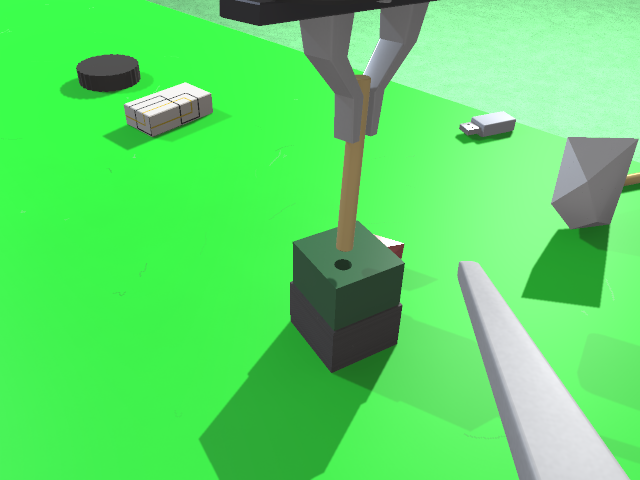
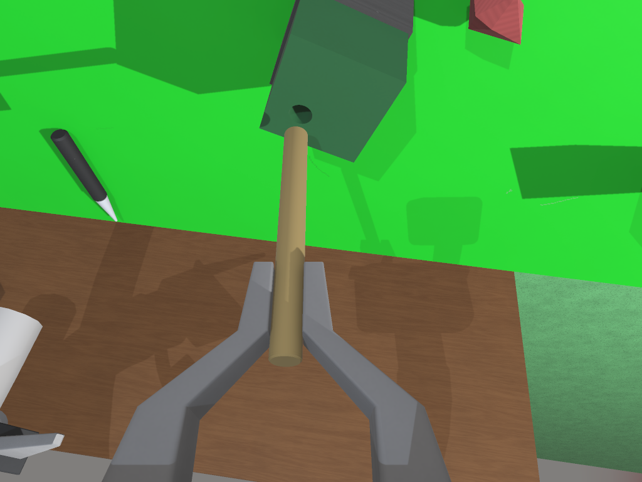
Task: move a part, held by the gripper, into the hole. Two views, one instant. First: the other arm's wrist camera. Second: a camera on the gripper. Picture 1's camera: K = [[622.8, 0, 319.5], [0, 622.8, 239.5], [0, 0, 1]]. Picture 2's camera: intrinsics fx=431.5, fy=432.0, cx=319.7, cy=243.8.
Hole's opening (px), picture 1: (343, 264)
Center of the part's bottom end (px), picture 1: (344, 247)
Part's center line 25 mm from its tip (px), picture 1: (349, 194)
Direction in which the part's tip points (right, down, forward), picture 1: [-0.07, 0.87, 0.48]
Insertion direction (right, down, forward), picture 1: [-0.02, 0.80, 0.59]
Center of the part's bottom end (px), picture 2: (296, 134)
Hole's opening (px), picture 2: (300, 114)
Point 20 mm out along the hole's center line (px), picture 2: (290, 159)
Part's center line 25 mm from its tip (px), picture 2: (293, 195)
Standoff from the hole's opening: 9.2 mm
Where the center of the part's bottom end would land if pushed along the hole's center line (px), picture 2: (300, 114)
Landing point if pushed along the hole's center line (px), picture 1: (343, 264)

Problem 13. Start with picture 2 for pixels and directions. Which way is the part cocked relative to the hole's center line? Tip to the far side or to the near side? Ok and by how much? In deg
4° to the far side

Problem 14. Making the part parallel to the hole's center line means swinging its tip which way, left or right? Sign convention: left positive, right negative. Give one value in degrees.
-7

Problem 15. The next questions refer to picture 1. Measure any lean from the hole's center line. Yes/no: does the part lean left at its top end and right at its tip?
no

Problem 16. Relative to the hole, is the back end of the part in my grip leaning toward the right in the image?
Yes
